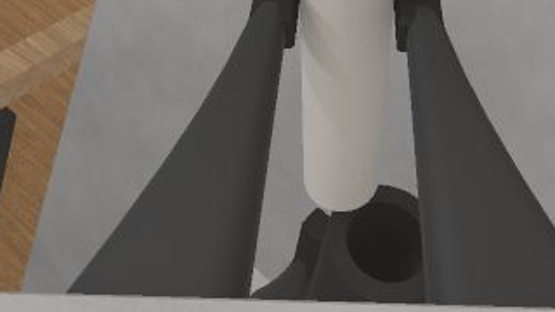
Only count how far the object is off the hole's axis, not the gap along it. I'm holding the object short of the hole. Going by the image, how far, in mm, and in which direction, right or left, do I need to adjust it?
18 mm, right
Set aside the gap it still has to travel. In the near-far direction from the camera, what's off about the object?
It's too far from the camera.
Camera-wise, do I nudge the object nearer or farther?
nearer
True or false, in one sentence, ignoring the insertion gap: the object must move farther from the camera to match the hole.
False, it must not move farther from the camera.
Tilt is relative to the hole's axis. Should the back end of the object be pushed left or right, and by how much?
Right, 8°
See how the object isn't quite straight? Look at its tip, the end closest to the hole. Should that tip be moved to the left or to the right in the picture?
Left
